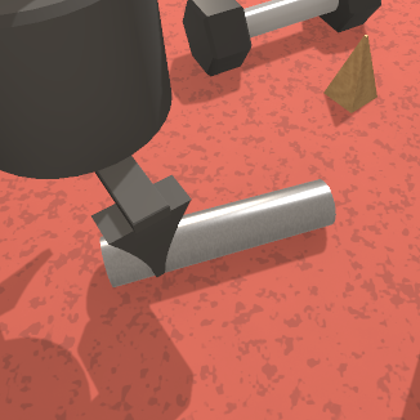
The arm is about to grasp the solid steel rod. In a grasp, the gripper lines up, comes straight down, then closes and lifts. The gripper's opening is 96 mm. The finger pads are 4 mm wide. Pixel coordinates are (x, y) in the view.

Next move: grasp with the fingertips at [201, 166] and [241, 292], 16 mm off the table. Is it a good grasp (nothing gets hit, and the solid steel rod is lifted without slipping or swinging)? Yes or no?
Yes
